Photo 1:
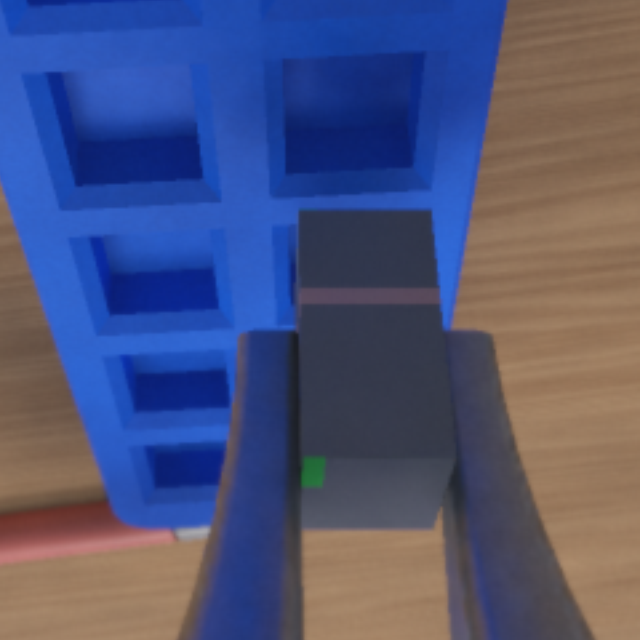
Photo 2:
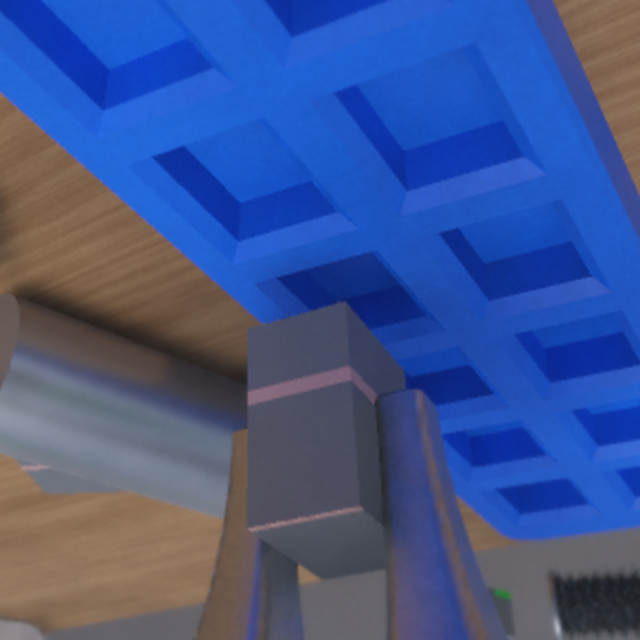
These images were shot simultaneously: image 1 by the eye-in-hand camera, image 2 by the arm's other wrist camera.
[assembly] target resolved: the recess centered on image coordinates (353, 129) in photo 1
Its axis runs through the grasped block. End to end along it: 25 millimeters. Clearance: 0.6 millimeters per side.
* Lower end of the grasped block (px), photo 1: [359, 257]
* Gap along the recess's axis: 10.2 mm
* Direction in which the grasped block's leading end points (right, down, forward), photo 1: [0.00, -0.77, 0.64]
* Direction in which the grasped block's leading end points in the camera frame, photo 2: [0.00, -0.77, 0.64]
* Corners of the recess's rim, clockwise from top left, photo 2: [272, 287], [369, 260], [428, 327], [338, 348]
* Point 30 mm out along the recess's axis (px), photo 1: [385, 401]
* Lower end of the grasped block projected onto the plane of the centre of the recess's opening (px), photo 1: [349, 176]
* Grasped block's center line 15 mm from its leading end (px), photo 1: [366, 395]
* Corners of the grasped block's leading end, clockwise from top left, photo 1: [298, 208], [431, 208], [413, 300], [294, 300]
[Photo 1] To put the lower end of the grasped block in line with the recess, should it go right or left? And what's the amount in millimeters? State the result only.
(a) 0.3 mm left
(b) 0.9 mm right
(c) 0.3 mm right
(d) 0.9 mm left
b
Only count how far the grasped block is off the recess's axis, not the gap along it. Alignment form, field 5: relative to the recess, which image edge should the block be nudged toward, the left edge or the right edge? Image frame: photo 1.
Right edge
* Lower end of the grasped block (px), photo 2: [328, 349]
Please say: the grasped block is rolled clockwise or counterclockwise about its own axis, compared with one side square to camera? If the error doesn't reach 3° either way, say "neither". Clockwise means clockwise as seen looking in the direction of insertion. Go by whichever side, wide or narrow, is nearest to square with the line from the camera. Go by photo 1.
Clockwise
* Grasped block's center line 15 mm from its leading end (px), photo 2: [334, 463]
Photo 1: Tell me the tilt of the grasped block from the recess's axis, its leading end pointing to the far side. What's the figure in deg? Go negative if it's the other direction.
-1
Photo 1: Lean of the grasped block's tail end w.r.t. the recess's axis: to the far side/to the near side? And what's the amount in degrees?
Far side, 1°
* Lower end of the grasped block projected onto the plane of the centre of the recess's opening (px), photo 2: [326, 279]
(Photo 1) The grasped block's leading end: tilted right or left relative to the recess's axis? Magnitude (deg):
Right, 3°
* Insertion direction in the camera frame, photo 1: [-0.05, -0.75, 0.66]
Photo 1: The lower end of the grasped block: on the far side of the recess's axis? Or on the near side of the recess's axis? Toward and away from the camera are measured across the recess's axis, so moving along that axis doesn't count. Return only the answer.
Far side
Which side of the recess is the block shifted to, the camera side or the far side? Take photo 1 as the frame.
The far side, 8.3 mm.
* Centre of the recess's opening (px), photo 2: [352, 307]
